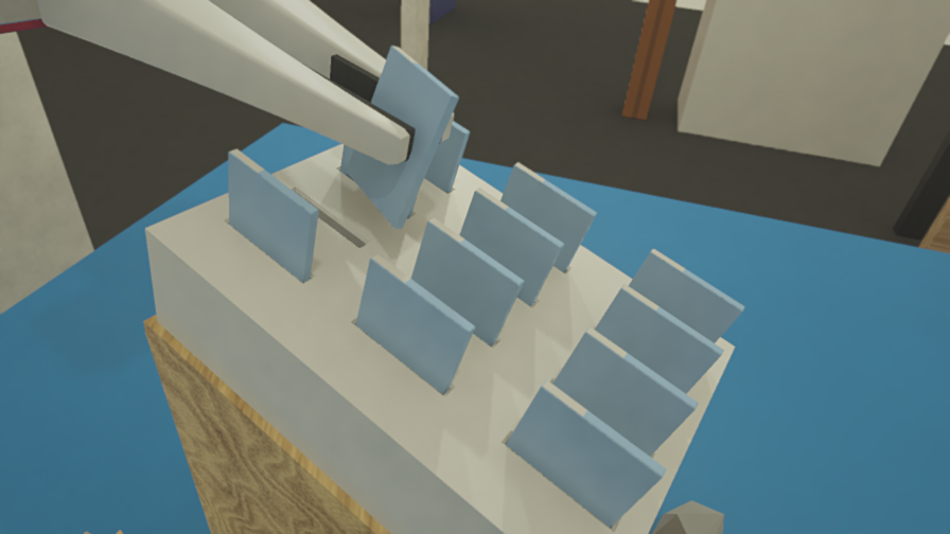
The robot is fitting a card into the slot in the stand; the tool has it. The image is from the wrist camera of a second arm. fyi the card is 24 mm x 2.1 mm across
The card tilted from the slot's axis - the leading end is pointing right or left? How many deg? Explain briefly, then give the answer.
Leading end at (372, 199)
30 mm back along its center line: (420, 79)
If it were straight, that would be at (396, 83)
The difference has a component of 24.6 px right
At about 4.97 px/mm, that's 24.6 / 4.97 = 4.9 mm
Its tail end leans asin(4.9 / 30) = 9° that way, so its leading end points left
=> Left, 9°
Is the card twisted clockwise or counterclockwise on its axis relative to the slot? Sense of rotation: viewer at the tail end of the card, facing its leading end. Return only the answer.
Clockwise
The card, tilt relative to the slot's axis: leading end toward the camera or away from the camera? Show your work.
If it were straight, the card would be seen about 52° from end-on
It's seen about 65° from end-on
Its tail end leans 65 - 52 = 13° away from the camera, so its leading end points toward the camera
=> Toward
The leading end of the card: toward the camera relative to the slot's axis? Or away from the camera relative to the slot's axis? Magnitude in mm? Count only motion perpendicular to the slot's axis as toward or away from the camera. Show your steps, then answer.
Leading end at (372, 199), slot at (326, 216)
Gap along the axis ≈ 10.8 mm
Pushed straight in, it lands at (365, 233)
Its miss has a component of 9.5 px toward the camera
Scale that way ≈ 2.69 px/mm
Offset = 9.5 / 2.69 = 3.5 mm
=> Toward, 3.5 mm
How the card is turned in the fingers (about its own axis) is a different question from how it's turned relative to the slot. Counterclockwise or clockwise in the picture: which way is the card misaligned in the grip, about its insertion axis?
clockwise
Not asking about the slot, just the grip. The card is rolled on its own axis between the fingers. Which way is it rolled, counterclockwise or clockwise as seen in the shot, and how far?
Clockwise, 21°
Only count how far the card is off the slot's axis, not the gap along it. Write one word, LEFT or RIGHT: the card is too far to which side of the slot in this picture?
RIGHT
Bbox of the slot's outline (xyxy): [288, 189, 366, 246]
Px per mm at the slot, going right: 4.2
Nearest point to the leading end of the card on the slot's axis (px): (331, 182)
